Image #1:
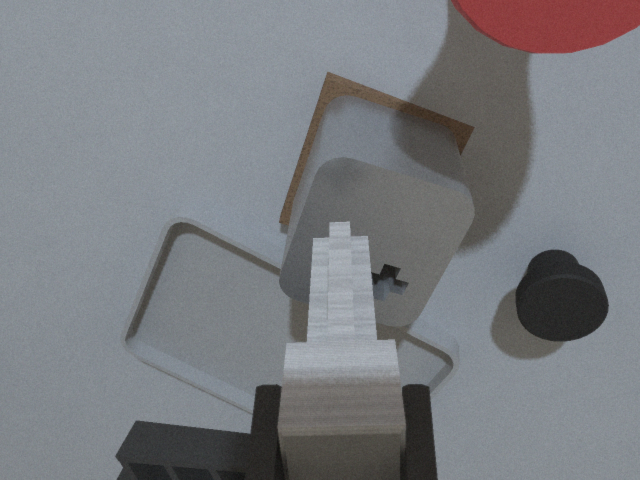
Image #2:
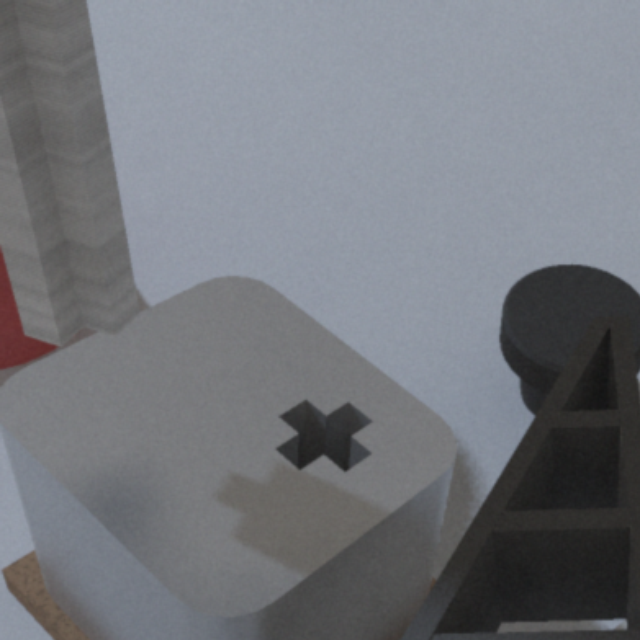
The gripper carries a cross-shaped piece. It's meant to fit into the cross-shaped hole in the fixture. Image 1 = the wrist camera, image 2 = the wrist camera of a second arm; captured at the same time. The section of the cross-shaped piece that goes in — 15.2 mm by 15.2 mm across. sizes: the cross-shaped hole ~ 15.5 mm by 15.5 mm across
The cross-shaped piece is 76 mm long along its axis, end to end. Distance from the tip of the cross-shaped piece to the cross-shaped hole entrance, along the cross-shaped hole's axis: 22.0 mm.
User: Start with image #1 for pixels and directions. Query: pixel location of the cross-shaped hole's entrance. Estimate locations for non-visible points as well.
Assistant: (384, 282)
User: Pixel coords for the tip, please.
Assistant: (340, 245)
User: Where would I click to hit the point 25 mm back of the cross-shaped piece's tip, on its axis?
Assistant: (341, 299)
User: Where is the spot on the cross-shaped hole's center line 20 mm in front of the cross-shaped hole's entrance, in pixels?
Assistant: (386, 323)
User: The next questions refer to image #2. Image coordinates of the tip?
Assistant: (79, 309)
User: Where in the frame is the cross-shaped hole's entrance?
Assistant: (325, 434)
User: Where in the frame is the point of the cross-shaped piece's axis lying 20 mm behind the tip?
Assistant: (51, 182)
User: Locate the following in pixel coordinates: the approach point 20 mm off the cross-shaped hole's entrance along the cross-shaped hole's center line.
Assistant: (329, 343)
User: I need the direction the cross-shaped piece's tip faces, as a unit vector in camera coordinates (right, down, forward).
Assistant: [-0.11, 0.74, 0.66]
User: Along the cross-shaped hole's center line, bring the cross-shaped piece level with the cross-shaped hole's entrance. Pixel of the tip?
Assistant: (99, 416)
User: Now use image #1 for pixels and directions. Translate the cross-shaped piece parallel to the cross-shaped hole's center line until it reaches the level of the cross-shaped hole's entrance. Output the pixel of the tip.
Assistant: (343, 204)
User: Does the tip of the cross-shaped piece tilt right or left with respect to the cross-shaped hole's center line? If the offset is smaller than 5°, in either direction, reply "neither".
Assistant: neither
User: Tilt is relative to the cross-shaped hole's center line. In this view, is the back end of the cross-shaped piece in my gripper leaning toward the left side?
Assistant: No
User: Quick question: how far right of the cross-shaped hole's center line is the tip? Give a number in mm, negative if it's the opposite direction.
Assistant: -13.3
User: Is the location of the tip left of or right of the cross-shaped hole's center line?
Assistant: left
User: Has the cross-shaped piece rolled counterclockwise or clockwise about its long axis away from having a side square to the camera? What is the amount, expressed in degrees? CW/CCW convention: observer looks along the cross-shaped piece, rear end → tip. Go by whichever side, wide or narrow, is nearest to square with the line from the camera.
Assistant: 2° counterclockwise
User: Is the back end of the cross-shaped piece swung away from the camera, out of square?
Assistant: No
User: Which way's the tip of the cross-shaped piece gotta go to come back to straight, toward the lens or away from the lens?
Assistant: Toward
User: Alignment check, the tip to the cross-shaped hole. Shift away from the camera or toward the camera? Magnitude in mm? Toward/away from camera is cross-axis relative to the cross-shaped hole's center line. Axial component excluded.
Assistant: 31.5 mm away
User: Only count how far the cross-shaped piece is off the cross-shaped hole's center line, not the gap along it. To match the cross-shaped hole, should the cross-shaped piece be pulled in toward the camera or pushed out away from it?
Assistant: Pushed out
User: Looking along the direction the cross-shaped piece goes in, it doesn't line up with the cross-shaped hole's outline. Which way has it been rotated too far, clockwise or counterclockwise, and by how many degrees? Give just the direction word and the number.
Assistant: counterclockwise 21
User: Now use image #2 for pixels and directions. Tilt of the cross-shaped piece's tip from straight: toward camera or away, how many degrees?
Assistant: Toward, 4°
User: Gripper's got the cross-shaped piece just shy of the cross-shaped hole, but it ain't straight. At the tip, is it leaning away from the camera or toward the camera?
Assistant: Toward
